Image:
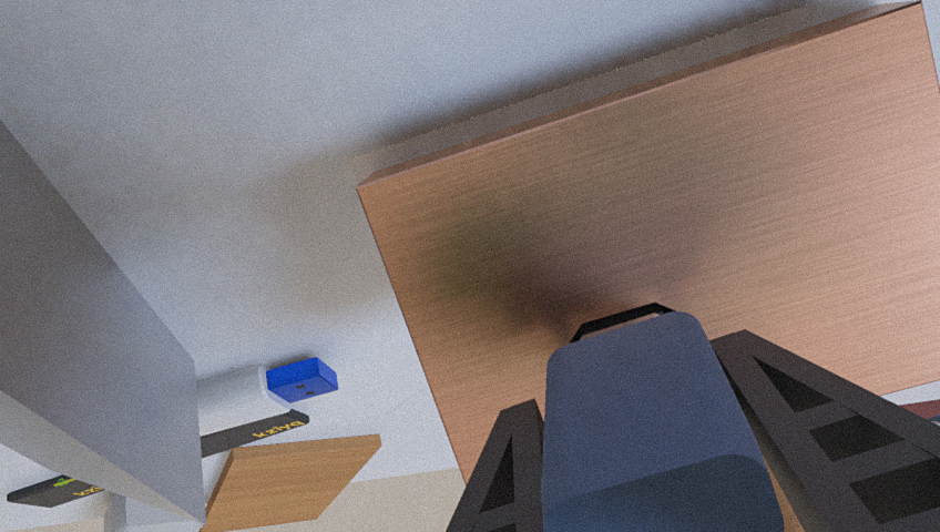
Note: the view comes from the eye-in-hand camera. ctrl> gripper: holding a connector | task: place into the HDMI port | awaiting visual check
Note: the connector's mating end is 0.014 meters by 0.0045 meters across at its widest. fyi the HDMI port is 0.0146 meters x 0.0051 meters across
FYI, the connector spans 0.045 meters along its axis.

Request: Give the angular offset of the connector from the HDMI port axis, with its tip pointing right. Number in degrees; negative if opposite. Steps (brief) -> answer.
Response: Tip at [623, 339]
30 mm back along its center line: [644, 443]
If it were straight, that would be at [655, 442]
The difference has a component of 10.4 px left
At about 10.28 px/mm, that's 10.4 / 10.28 = 1.0 mm
Its tail end leans asin(1.0 / 30) = 2° that way, so its tip points right
Answer: 2
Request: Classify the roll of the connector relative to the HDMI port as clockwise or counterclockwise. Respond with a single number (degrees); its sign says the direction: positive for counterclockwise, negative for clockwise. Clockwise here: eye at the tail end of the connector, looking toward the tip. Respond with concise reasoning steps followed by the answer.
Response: Across its tip, its midline runs from [572, 355] to [675, 323]
Matched to the HDMI port, that would run from [572, 353] to [675, 324]
So it's rolled about 2° counterclockwise
Answer: 2
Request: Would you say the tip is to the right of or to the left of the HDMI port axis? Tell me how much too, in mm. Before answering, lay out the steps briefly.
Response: Tip at [623, 339], HDMI port at [623, 330]
Gap along the axis ≈ 1.7 mm
Pushed straight in, it lands at [622, 335]
Its miss has a component of 2.8 px left
Scale that way ≈ 7.56 px/mm
Offset = 2.8 / 7.56 = 0.4 mm
Answer: 0.4 mm left
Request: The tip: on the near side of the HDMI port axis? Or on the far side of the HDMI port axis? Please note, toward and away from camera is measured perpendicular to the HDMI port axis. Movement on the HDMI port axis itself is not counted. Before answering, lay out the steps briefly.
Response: Tip at [623, 339], HDMI port at [623, 330]
Gap along the axis ≈ 1.7 mm
Pushed straight in, it lands at [622, 335]
Its miss has a component of 4.4 px to the far side
Scale that way ≈ 7.09 px/mm
Offset = 4.4 / 7.09 = 0.6 mm
Answer: Far side
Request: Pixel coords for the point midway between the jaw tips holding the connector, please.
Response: [626, 387]
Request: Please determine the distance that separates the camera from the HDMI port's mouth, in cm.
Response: 11.7 cm
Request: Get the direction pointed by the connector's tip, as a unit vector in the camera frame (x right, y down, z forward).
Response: [0.10, -0.26, 0.96]
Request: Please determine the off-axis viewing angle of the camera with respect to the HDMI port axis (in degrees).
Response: 20
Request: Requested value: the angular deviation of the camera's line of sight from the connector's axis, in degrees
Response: 20
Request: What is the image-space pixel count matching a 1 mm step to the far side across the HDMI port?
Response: 7.1
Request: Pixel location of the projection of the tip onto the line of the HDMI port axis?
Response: [624, 334]
